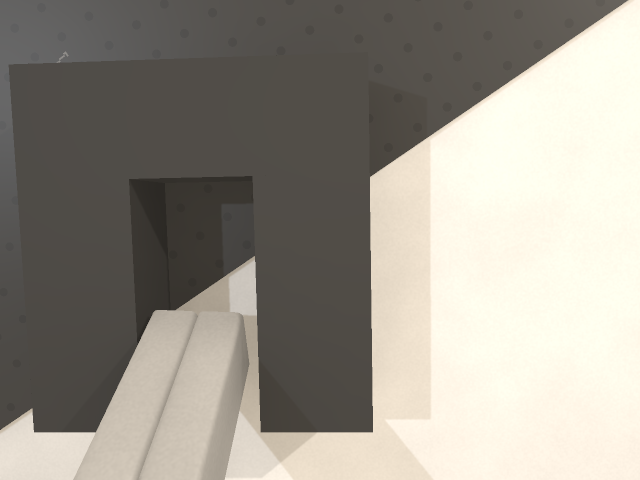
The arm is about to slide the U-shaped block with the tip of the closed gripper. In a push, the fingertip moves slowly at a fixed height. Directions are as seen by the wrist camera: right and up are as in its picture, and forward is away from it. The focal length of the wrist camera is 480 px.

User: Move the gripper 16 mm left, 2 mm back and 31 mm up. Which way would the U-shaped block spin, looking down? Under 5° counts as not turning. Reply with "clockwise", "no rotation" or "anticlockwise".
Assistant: clockwise

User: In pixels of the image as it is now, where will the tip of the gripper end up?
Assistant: [137, 219]

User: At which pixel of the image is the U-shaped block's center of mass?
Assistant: [206, 229]

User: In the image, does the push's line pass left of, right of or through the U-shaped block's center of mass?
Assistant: Left of it
